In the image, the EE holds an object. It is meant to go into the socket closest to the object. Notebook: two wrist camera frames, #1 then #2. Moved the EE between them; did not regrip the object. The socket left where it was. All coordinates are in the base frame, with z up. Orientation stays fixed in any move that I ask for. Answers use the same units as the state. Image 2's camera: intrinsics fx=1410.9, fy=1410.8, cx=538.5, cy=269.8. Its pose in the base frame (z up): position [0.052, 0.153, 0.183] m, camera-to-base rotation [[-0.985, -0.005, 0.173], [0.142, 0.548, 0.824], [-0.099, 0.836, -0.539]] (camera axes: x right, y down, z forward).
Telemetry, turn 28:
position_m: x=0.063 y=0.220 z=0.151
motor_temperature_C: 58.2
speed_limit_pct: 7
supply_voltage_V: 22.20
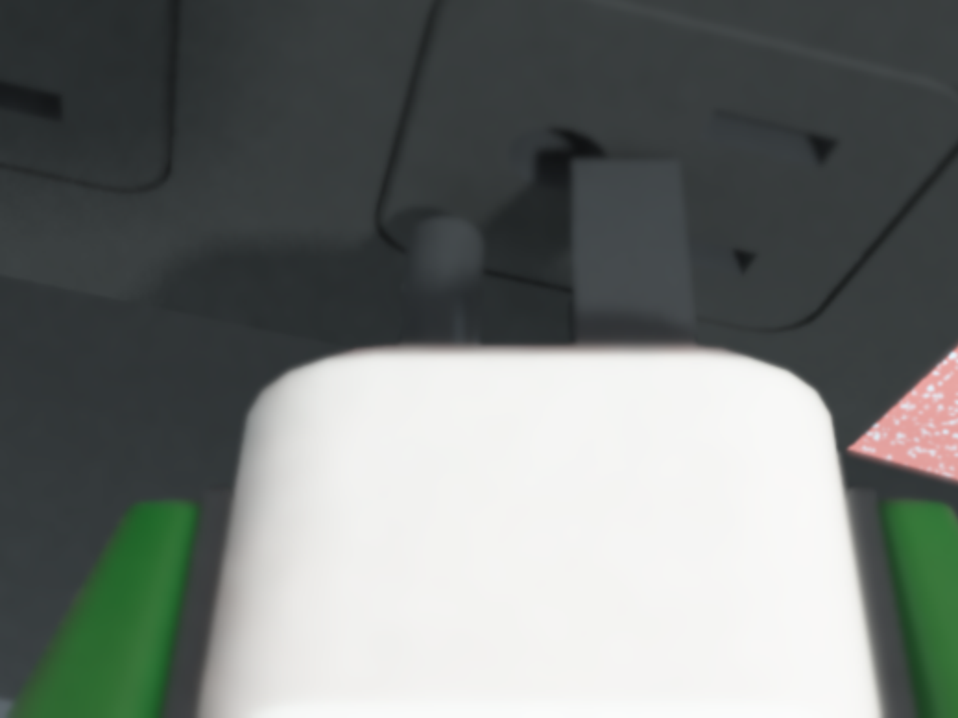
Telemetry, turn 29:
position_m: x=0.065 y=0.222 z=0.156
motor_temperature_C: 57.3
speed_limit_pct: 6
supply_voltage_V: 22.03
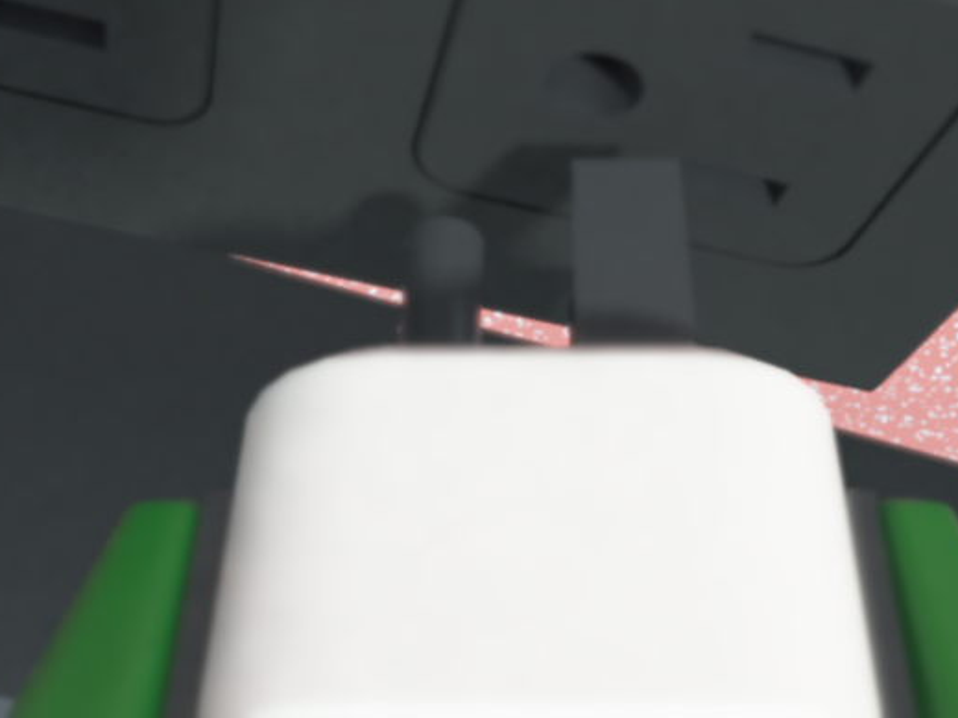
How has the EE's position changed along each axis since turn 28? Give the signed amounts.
x=0.002 y=0.002 z=0.005
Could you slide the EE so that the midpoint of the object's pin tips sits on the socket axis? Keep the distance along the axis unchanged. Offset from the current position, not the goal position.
x=-0.009 y=-0.004 z=0.000
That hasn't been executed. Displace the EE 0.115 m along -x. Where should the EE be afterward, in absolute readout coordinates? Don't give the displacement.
x=-0.050 y=0.222 z=0.156
